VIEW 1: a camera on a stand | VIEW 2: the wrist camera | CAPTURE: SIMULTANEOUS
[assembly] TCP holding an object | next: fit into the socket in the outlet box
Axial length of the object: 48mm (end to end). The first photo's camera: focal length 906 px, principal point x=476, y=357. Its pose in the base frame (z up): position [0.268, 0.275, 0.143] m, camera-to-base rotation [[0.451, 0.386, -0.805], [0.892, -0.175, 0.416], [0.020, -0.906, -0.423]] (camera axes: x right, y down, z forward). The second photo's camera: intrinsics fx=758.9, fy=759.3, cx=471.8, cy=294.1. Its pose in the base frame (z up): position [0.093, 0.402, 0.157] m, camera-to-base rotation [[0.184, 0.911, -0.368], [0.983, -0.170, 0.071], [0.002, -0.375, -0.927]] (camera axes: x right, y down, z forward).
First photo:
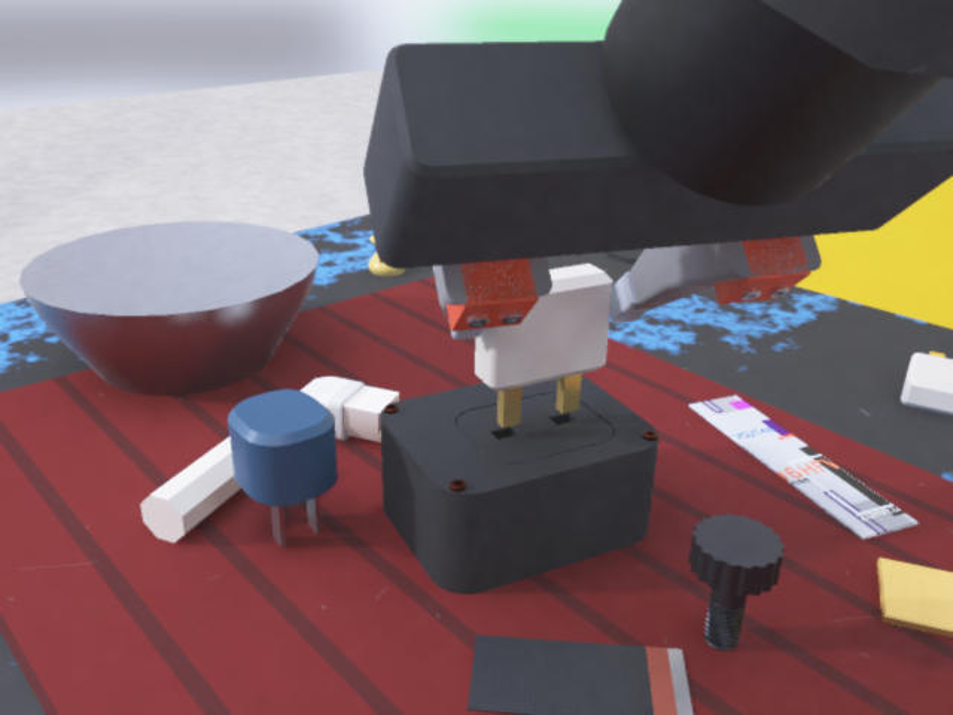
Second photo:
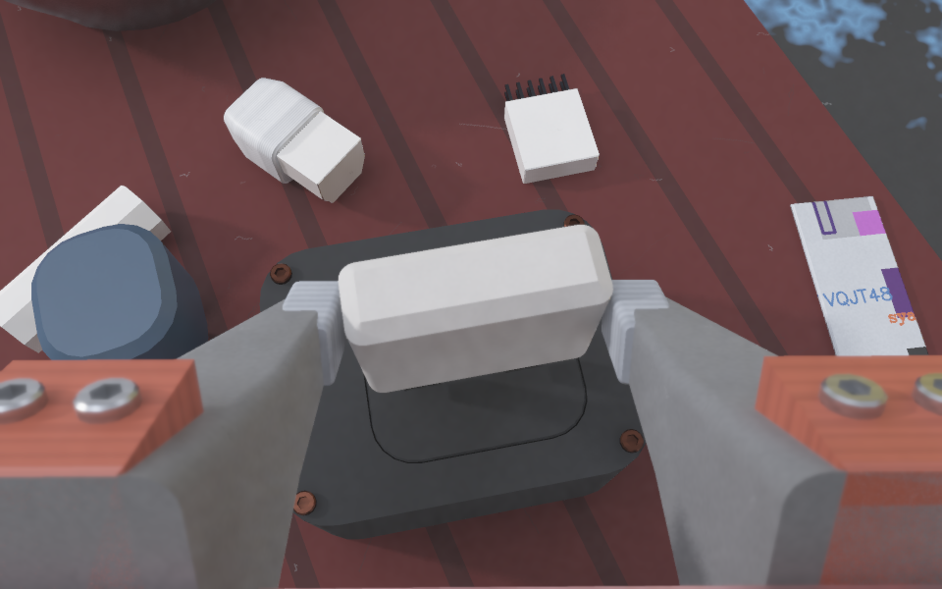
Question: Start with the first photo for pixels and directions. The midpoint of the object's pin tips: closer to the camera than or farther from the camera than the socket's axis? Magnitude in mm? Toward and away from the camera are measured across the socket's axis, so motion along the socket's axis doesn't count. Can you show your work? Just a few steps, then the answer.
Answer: The first photo: leading end at x=538, y=417, socket at x=534, y=425
The second photo: leading end at x=474, y=367, socket at x=471, y=365
Let g be the gap along the axis, d the offset away from the first photo's camera, and s the offset to the right in the first photo
s ≈ 1.1 mm
In the first photo it looks 2.7 mm out along the axis: 0.87 g + 0.49 d = 2.7
In the second photo it looks -0.4 mm out along the axis: 0.29 g + 0.89 d - 0.34 s = -0.4
Solving: g = 3.8 mm, d = -1.3 mm
Final answer: Closer, 1.3 mm
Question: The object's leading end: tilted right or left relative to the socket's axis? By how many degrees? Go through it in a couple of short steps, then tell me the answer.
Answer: Leading end at x=538, y=417
30 mm back along its center line: x=543, y=332
If it were straight, that would be at x=543, y=332
The difference has a component of 0.2 px left
At about 3.24 px/mm, that's 0.2 / 3.24 = 0.1 mm
Its back end leans asin(0.1 / 30) = 0° that way
Final answer: 0°
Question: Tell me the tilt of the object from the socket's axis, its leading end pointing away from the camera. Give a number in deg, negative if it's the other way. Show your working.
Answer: Leading end at x=538, y=417
30 mm back along its center line: x=543, y=332
If it were straight, that would be at x=543, y=332
The difference has a component of 0.0 px closer to the camera
At about 1.28 px/mm, that's 0.0 / 1.28 = 0.0 mm
Its back end leans asin(0.0 / 30) = 0° that way
Final answer: 0
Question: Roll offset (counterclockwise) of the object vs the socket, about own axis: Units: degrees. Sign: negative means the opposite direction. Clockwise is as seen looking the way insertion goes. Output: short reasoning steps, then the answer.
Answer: Across its leading end, its midline runs from x=499, y=426 to x=575, y=408
Matched to the socket, that would run from x=499, y=426 to x=575, y=408
So it's rolled about 0°
Final answer: 0
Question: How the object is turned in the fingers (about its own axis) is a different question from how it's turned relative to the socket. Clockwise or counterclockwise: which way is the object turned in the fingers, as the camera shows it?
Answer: counterclockwise
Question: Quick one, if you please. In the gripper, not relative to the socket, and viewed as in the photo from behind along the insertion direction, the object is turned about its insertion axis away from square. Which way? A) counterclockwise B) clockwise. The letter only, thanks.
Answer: A
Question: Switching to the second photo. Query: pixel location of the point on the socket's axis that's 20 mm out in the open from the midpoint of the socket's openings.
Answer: x=471, y=335
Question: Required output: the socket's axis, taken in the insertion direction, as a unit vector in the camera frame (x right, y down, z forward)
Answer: [0.00, 0.38, 0.93]
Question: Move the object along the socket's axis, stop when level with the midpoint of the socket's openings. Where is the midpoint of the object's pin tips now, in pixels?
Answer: x=474, y=372
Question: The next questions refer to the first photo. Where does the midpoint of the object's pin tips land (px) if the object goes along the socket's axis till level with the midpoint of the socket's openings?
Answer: x=537, y=427
